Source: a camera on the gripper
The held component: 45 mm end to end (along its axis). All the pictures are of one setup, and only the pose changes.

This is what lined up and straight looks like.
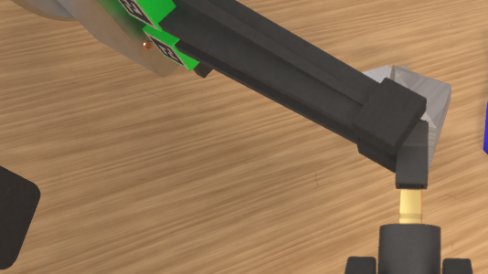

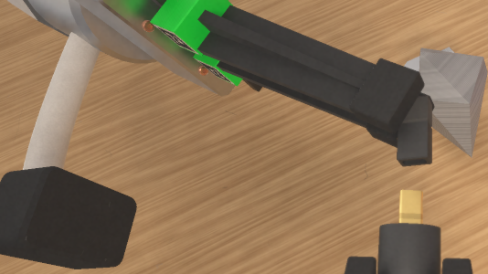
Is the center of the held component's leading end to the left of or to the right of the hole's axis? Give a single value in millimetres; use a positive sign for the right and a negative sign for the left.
-1.0
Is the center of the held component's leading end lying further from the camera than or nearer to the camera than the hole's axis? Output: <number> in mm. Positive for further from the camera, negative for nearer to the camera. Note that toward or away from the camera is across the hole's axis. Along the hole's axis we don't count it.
3.3
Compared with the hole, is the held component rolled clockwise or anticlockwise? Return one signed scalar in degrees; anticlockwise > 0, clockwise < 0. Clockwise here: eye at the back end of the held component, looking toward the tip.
-20
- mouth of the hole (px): (414, 162)

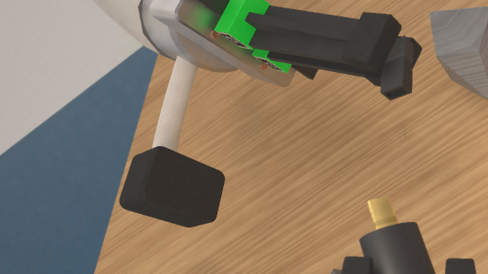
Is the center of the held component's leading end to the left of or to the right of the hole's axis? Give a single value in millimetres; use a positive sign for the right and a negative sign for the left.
-4.9
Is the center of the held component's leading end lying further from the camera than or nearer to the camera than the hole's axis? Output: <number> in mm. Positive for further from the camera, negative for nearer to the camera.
-1.8
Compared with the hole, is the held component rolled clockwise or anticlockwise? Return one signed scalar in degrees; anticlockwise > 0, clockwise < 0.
-39
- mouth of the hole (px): (396, 93)

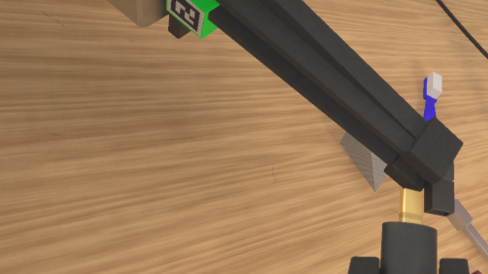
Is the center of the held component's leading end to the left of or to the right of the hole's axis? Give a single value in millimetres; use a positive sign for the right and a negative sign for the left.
-11.0
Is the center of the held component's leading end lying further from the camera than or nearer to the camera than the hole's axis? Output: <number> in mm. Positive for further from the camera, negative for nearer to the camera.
-29.7
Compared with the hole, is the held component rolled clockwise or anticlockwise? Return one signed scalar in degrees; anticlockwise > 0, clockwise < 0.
-1
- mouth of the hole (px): (439, 212)

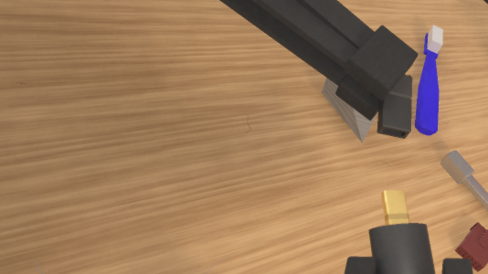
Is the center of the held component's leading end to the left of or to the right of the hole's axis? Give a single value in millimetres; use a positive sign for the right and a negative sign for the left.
0.5
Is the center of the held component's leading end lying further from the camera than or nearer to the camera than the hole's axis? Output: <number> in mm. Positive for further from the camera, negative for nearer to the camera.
-1.6
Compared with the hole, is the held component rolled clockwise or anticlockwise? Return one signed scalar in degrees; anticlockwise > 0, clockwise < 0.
-2
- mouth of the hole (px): (393, 132)

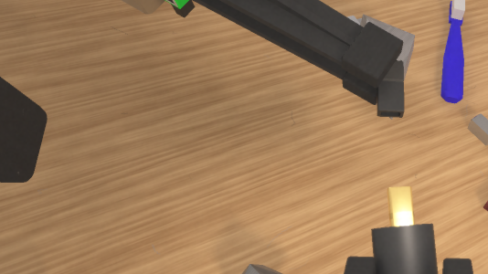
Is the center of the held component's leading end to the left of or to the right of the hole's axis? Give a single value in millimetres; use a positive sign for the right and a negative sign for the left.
3.0
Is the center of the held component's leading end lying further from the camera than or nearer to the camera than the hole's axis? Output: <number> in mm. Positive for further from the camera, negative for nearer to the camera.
-32.1
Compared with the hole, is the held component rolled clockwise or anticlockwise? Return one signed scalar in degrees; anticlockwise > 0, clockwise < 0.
-6
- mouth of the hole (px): (390, 114)
